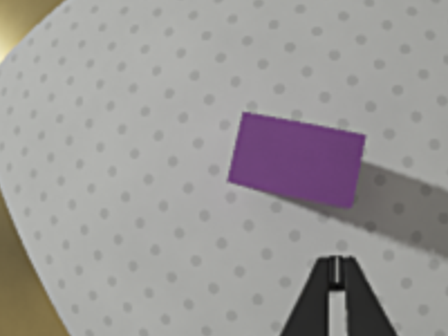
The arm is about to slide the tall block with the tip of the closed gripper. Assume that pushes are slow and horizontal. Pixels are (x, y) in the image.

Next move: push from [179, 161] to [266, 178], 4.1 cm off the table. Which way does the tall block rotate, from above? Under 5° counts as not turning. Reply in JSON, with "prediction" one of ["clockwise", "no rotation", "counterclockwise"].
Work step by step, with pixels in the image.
In the image, it goes mostly right.
The center of mass is at [302, 167].
The push's line passes below the center of mass.
Pushing right, below the center of mass, turns it counterclockwise.
Answer: {"prediction": "counterclockwise"}
